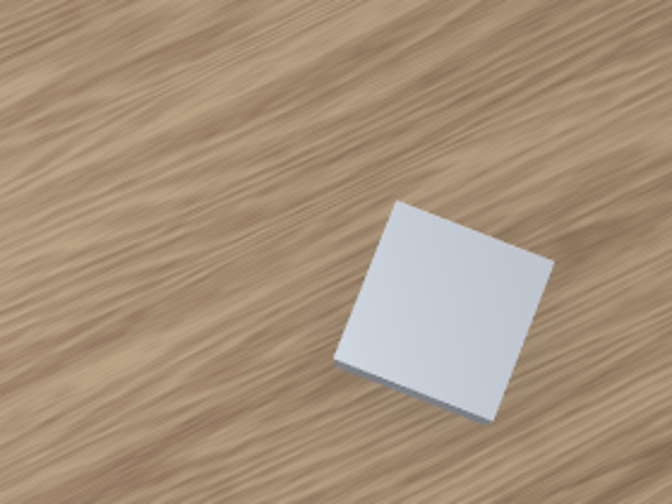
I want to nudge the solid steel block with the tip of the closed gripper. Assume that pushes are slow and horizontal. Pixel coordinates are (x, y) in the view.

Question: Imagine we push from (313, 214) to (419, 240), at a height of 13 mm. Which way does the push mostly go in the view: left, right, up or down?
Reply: right

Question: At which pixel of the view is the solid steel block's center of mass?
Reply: (441, 315)

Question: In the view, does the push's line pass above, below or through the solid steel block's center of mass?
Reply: Above it

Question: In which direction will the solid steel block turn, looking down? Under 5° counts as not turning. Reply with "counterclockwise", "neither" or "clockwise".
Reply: clockwise
